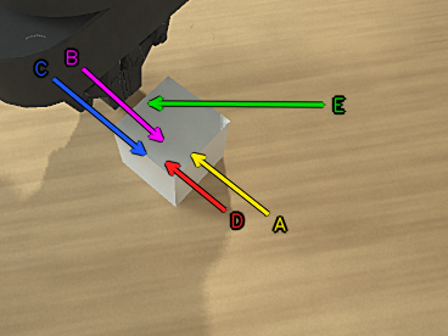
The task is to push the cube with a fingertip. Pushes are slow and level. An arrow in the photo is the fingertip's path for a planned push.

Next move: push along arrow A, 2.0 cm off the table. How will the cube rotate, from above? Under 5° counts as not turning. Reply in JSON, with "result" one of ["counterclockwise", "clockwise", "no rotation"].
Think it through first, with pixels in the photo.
The push goes from [267, 213] to [193, 155].
In the photo, it goes mostly left.
The center of mass is at [172, 143]. Projected to the push's height, it's at [171, 138].
The push's line passes through the center of mass.
Pushing left, through the center of mass, slides it with almost no turn.
Answer: {"result": "no rotation"}
